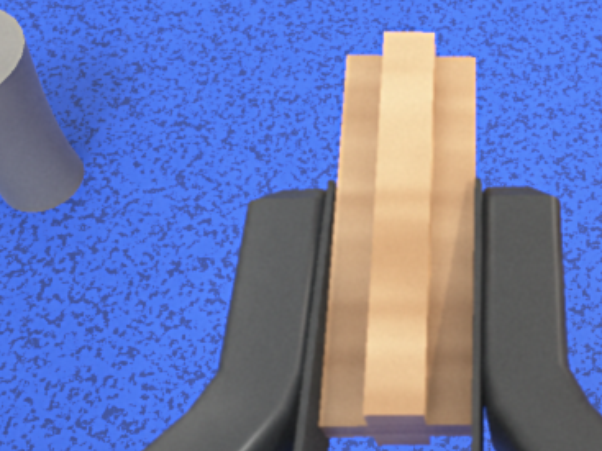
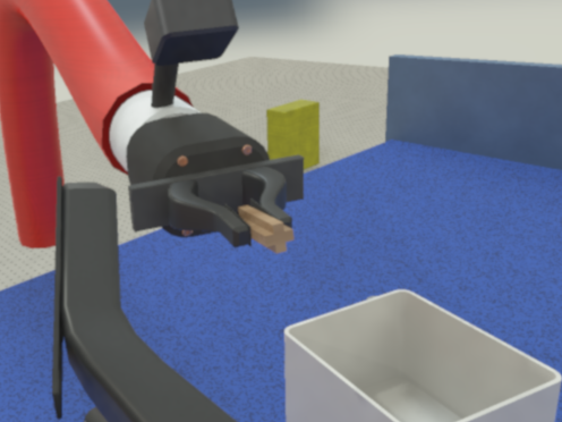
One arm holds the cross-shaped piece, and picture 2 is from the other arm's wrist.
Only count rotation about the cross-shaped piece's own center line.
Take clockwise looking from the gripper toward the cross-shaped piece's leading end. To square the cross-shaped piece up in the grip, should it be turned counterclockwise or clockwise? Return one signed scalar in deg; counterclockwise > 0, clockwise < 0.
2.7
